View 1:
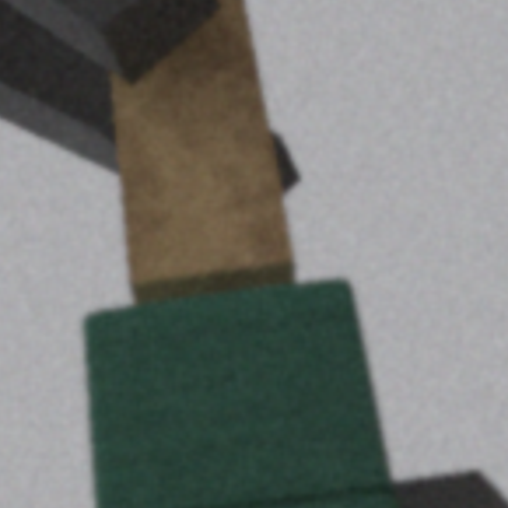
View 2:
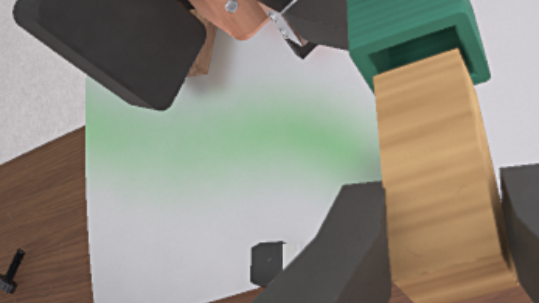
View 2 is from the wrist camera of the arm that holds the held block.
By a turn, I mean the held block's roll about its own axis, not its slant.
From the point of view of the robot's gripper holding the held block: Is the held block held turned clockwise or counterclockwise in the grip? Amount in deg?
counterclockwise, 14°
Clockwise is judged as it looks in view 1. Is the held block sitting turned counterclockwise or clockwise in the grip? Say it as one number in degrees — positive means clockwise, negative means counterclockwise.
14
